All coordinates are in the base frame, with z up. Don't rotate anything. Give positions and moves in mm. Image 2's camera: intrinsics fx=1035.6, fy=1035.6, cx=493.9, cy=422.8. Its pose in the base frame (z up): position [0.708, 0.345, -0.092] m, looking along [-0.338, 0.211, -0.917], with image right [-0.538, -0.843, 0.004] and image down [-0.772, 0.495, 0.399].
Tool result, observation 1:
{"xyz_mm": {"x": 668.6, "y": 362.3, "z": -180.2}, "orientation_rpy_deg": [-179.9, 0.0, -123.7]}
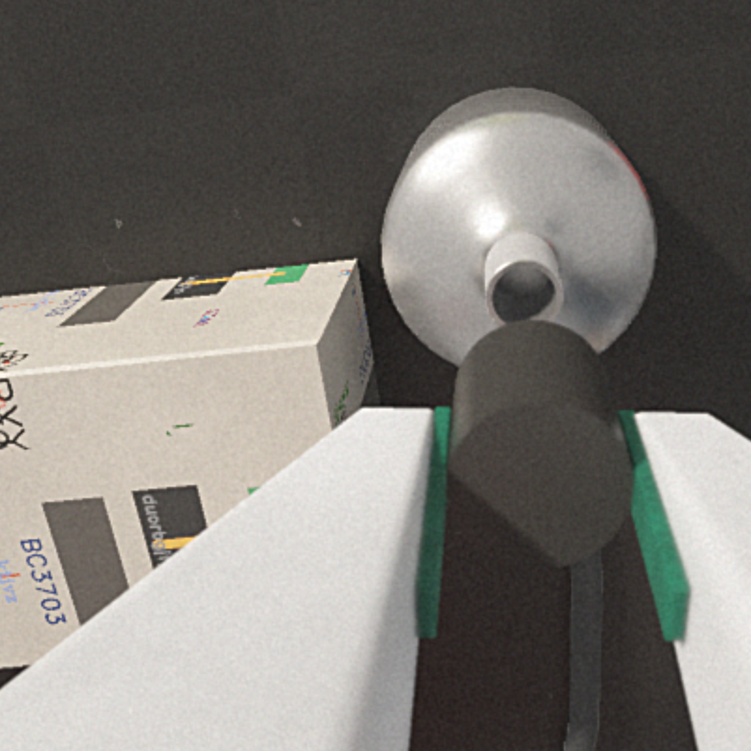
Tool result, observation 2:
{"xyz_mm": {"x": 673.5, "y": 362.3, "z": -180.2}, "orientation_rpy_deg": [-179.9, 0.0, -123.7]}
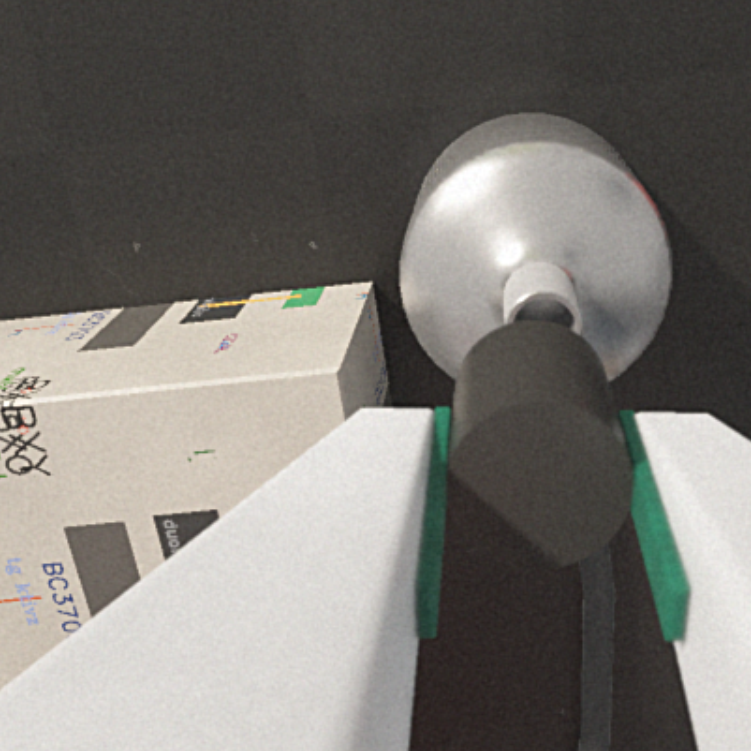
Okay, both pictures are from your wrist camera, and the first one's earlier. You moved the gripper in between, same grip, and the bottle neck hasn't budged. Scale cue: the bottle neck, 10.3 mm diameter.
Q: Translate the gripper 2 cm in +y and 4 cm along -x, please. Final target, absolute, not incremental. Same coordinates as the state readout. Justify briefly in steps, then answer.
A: Now at {"x": 673.5, "y": 362.3, "z": -180.2}
Move by {"x": -40.0, "y": 20.0, "z": 0.0}
x: 673.5 - 40.0 = 633.5
y: 362.3 + 20.0 = 382.3
z: -180.2 + 0.0 = -180.2
Answer: {"x": 633.5, "y": 382.3, "z": -180.2}
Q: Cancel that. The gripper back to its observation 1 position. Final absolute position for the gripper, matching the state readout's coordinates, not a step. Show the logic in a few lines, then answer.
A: Now at {"x": 673.5, "y": 362.3, "z": -180.2}
Move by {"x": -4.9, "y": 0.0, "z": 0.0}
x: 673.5 - 4.9 = 668.6
y: 362.3 + 0.0 = 362.3
z: -180.2 + 0.0 = -180.2
Answer: {"x": 668.6, "y": 362.3, "z": -180.2}
